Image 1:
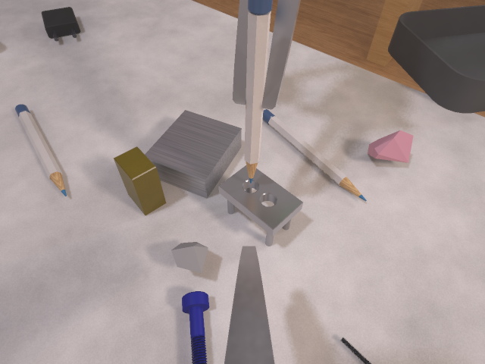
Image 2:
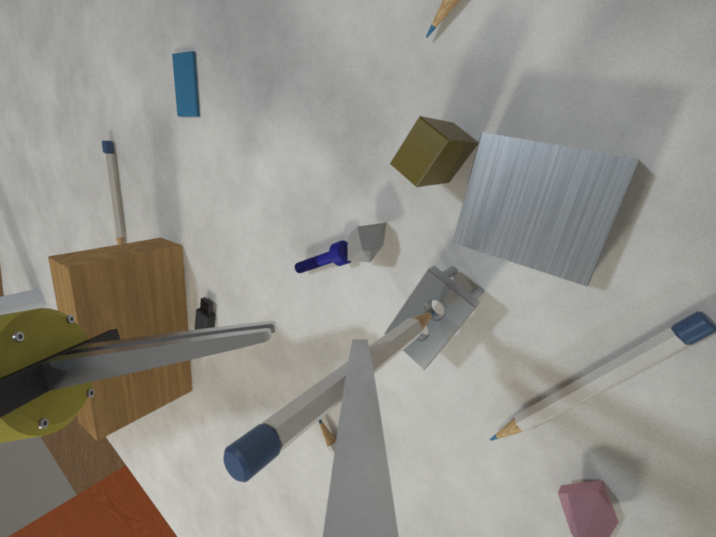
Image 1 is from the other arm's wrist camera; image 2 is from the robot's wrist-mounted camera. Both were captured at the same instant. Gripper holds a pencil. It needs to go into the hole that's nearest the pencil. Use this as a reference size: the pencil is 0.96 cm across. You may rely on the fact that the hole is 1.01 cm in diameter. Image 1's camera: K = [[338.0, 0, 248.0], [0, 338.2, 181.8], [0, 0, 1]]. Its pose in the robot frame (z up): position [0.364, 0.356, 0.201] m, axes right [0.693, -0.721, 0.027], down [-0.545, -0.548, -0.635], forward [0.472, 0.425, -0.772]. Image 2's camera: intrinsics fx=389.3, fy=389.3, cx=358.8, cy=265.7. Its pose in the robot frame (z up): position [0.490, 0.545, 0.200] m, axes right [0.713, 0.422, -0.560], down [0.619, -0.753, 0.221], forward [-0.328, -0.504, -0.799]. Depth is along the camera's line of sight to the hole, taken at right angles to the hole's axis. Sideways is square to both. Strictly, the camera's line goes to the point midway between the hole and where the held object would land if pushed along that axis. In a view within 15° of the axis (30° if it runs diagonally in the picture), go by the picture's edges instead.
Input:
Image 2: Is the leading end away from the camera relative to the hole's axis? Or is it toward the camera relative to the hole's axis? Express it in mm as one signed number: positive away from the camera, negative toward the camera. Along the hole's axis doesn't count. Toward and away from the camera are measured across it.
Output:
-0.9
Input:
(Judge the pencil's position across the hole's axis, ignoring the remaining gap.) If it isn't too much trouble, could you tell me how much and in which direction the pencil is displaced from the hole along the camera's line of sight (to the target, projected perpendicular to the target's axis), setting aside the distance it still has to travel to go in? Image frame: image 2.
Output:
0.9 mm toward the camera
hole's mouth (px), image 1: (250, 186)
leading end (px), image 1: (250, 182)
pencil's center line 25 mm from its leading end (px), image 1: (252, 155)
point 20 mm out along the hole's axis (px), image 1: (251, 165)
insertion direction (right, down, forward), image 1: [-0.03, 0.63, 0.77]
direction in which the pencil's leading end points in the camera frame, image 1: [-0.03, 0.63, 0.77]
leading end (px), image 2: (434, 311)
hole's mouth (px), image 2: (434, 310)
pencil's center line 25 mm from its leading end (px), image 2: (411, 329)
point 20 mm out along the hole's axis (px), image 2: (416, 323)
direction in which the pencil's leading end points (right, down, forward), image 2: [0.56, -0.22, 0.80]
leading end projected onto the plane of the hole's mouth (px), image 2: (436, 309)
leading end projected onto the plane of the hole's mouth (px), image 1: (250, 185)
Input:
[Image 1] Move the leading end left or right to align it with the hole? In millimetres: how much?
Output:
0.2 mm right
